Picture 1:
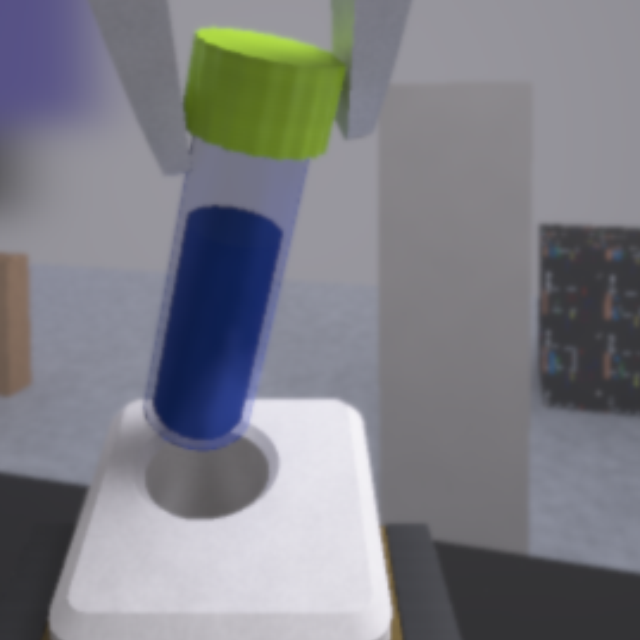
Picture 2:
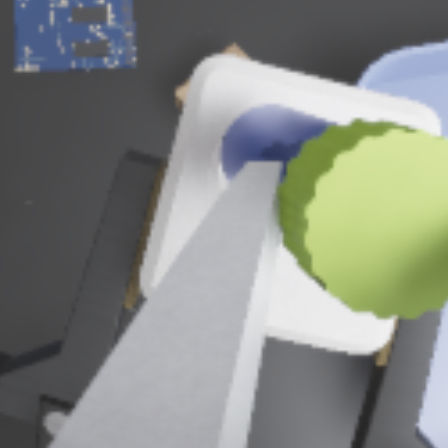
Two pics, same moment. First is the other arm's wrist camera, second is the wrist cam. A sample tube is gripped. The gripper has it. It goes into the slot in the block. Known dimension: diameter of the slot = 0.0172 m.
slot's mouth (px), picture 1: (207, 463)
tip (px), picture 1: (195, 416)
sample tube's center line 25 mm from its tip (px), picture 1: (228, 257)
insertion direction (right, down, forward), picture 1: [0.00, 0.95, 0.30]
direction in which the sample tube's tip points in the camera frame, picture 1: [-0.20, 0.94, 0.27]
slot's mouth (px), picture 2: (276, 178)
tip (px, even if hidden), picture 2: (271, 154)
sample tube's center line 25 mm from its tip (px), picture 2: (318, 181)
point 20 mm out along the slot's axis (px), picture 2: (280, 197)
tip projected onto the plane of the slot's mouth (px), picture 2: (270, 151)
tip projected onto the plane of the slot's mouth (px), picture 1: (196, 444)
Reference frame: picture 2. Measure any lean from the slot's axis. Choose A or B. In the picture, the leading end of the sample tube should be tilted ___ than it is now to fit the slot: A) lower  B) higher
A
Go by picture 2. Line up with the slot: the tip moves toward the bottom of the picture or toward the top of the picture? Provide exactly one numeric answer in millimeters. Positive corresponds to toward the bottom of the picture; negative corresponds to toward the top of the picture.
+4.2
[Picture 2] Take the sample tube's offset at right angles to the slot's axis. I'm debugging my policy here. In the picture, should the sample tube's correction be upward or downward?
Downward
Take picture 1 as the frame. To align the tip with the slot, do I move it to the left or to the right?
right
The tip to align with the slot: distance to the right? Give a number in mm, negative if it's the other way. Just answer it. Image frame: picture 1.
+1.3
